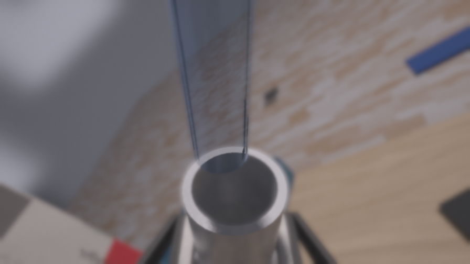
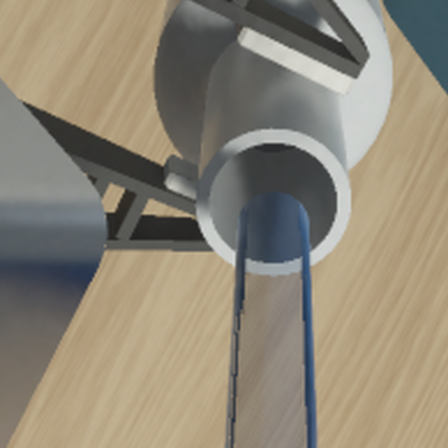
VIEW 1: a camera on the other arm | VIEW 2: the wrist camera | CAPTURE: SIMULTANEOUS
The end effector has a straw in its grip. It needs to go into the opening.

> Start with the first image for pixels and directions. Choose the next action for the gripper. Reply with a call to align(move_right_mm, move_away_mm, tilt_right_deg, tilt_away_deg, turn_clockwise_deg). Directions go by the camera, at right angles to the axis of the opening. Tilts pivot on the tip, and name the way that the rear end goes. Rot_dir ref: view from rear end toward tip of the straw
align(1.8, 0.9, 0, 0, 0)
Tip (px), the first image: (221, 152)
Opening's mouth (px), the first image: (234, 184)
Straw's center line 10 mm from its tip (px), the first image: (217, 89)
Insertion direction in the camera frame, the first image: [0.01, 0.72, 0.69]
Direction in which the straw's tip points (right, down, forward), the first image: [0.00, 0.72, 0.70]
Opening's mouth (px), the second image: (273, 205)
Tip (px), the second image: (273, 225)
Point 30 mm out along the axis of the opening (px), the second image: (273, 357)
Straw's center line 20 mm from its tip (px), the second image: (272, 330)
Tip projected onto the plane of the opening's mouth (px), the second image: (273, 187)
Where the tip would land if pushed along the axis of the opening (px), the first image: (223, 190)
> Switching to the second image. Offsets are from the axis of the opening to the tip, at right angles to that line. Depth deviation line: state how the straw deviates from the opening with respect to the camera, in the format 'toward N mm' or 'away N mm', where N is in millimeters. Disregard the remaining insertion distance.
toward 2.0 mm
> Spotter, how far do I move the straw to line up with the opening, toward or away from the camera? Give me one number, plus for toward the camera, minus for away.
-2.0 mm
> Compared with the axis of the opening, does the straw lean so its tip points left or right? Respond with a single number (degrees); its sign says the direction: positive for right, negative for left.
0
